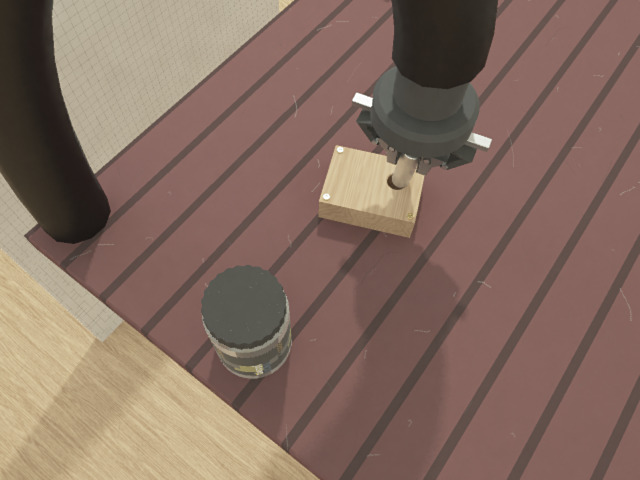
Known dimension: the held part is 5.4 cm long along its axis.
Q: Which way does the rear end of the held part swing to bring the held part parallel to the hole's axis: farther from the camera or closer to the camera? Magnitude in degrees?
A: farther, 6 deg
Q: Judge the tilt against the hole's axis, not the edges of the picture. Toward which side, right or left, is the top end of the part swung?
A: right
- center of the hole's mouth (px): x=396, y=181
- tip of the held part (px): x=401, y=179
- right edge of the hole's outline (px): x=405, y=183
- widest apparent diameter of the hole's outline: 19 px
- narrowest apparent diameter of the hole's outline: 15 px
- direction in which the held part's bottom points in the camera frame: [-0.05, 0.35, 0.93]
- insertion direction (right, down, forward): [-0.02, 0.47, 0.88]
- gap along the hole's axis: 2.5 mm
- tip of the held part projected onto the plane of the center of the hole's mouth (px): x=400, y=180
